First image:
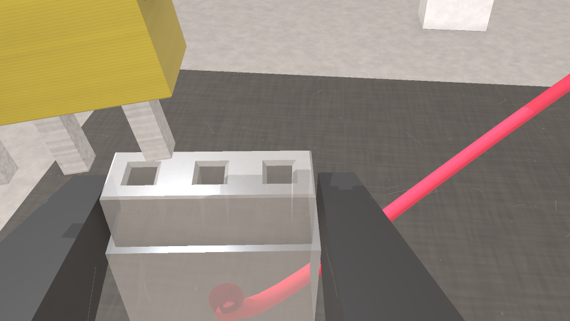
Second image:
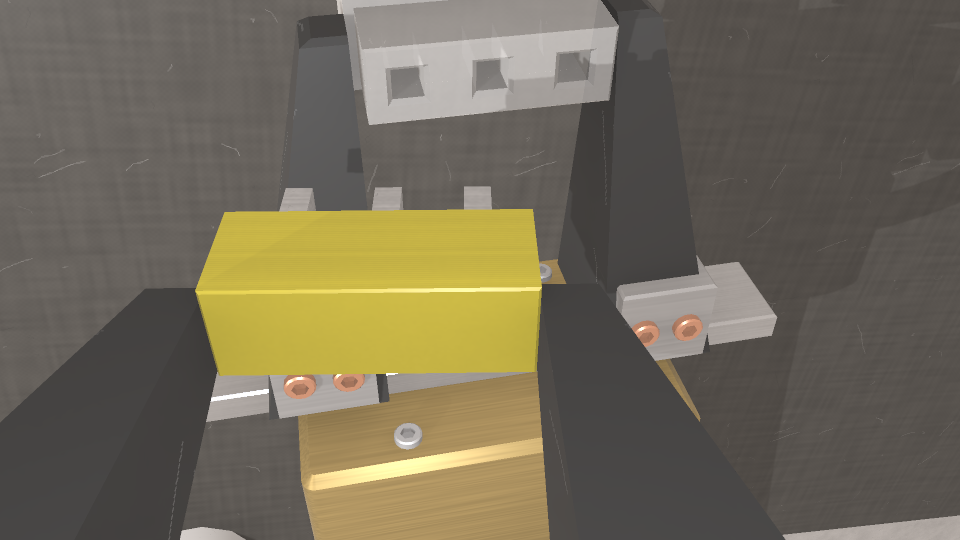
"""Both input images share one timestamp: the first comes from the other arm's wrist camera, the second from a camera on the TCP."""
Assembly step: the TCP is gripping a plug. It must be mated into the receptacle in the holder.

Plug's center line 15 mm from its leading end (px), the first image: (29, 73)
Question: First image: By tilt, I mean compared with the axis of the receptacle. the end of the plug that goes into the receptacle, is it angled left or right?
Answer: right
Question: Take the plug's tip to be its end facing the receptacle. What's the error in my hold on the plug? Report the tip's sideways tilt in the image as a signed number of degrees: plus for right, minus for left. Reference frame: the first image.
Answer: 9°
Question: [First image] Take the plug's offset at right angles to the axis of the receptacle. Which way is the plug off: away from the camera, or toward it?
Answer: toward
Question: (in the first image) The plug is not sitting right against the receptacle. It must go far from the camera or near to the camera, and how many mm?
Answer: Far from the camera, by 4.6 mm.
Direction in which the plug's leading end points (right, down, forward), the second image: [-0.02, -0.63, 0.77]
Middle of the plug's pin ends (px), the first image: (80, 165)
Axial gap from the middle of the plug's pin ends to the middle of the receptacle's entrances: 11.4 mm
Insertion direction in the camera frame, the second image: [-0.20, -0.67, 0.72]
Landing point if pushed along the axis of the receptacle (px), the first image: (99, 218)
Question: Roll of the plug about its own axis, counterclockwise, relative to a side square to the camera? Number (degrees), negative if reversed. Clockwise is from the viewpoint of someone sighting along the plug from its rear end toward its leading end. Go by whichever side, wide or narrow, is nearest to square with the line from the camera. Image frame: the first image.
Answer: -32
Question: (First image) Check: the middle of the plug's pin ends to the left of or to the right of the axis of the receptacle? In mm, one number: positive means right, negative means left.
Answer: -19.1
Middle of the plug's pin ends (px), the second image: (389, 198)
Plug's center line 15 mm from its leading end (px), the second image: (381, 267)
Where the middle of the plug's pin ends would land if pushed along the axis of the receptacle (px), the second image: (379, 151)
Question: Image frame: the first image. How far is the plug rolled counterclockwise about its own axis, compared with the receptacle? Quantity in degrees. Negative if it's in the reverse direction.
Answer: 0
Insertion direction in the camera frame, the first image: [-0.01, 0.74, 0.67]
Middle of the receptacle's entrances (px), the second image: (493, 77)
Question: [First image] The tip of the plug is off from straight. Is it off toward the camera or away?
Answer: toward
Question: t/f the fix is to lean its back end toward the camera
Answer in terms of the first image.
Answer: true
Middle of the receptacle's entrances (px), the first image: (210, 172)
